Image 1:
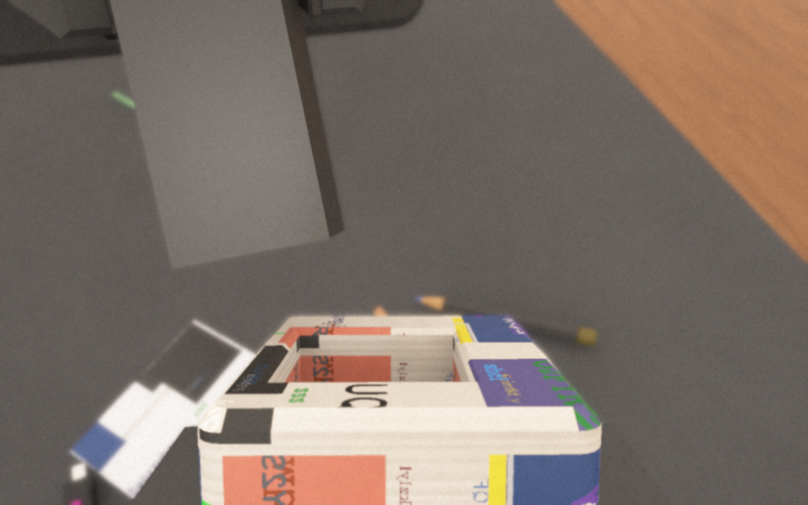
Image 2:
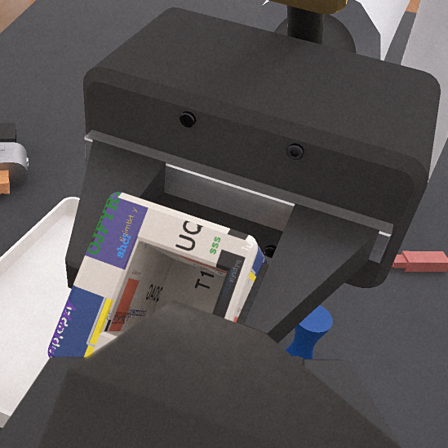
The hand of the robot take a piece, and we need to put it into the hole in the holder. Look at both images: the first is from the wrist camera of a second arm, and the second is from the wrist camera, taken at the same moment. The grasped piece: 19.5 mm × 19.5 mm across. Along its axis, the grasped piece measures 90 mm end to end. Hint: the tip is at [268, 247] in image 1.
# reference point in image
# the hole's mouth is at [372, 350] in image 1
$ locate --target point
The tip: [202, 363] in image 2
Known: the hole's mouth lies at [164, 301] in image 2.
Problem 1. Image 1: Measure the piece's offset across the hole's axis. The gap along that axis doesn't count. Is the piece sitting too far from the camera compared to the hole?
Yes
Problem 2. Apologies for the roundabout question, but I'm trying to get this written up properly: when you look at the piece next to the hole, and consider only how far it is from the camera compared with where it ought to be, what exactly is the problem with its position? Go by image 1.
It's too far from the camera
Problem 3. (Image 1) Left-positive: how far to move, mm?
-13.3 mm
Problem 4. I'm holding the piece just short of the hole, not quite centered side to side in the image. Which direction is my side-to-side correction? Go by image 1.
Rightward.
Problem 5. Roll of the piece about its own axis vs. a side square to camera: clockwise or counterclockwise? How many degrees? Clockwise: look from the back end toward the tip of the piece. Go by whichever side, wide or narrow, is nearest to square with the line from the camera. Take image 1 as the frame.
clockwise, 13°
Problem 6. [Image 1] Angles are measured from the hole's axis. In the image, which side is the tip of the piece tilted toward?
Right
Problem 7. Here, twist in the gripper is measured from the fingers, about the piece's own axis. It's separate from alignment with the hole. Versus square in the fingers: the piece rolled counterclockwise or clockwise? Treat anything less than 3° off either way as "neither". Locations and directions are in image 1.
clockwise
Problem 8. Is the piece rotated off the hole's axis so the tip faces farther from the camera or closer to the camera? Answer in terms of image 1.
closer
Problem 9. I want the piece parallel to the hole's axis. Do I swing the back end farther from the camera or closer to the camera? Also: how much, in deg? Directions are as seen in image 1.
closer, 3°
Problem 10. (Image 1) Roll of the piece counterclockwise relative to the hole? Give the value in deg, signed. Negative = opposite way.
0
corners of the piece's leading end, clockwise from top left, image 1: [172, 268], [221, 253], [344, 229], [329, 238]
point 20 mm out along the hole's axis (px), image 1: [371, 191]
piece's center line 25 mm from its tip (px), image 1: [229, 64]
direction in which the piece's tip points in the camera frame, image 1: [0.19, 0.98, 0.09]
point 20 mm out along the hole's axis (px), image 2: [140, 296]
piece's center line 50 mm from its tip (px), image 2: [202, 429]
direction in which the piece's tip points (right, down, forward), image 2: [-0.04, 0.14, 0.99]
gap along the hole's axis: 12.3 mm
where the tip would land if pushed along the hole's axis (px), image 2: [211, 360]
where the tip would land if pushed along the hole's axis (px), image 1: [271, 334]
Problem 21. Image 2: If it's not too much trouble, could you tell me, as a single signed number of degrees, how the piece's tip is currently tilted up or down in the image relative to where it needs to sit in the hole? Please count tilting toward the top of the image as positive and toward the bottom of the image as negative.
+5°
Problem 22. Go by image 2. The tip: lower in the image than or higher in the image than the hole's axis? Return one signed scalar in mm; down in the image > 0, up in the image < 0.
+12.8
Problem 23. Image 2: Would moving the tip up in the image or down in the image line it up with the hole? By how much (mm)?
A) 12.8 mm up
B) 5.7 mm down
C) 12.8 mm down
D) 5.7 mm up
A
